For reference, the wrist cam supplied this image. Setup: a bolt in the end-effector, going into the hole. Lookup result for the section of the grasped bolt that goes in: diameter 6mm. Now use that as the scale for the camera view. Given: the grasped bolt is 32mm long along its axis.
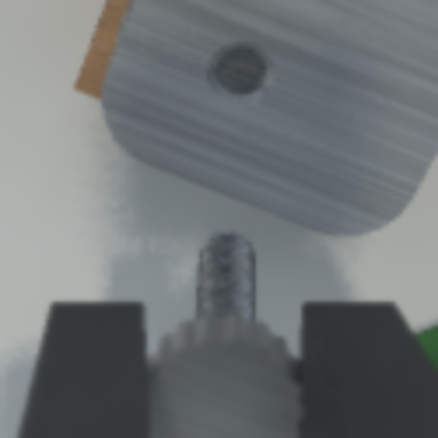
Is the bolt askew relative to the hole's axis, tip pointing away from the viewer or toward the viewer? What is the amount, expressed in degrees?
away, 1 degree
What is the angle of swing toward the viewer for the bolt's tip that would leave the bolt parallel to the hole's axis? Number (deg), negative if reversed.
1
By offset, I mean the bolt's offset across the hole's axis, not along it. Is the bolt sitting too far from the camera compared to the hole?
Yes
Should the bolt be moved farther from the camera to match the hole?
No
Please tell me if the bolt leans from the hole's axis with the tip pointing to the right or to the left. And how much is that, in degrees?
0 degrees
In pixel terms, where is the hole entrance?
(240, 74)
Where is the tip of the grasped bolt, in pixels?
(227, 255)
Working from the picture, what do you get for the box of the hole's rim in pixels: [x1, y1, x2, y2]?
[215, 50, 266, 98]
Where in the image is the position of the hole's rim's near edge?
(242, 50)
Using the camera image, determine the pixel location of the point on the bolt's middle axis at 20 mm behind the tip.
(224, 344)
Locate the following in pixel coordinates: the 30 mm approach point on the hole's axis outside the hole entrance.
(236, 163)
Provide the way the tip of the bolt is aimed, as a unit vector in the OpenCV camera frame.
[0.08, -0.46, 0.89]
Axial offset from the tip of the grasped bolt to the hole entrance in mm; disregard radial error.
40.5 mm
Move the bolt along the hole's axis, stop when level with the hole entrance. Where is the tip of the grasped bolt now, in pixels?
(234, 120)
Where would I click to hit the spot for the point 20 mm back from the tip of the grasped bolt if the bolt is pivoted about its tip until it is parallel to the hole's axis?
(222, 346)
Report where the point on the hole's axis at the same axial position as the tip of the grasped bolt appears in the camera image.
(234, 201)
